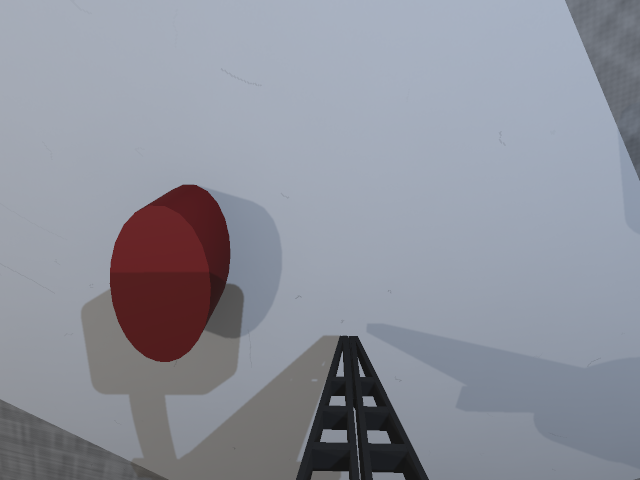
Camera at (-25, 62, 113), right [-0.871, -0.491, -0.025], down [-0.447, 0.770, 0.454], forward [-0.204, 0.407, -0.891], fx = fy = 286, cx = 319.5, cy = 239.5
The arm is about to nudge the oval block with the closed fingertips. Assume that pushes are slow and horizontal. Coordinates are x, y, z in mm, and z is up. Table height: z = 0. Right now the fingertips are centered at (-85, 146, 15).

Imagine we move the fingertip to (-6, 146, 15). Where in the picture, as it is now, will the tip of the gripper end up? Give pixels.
(185, 267)

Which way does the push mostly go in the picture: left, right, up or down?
left

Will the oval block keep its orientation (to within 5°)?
No.
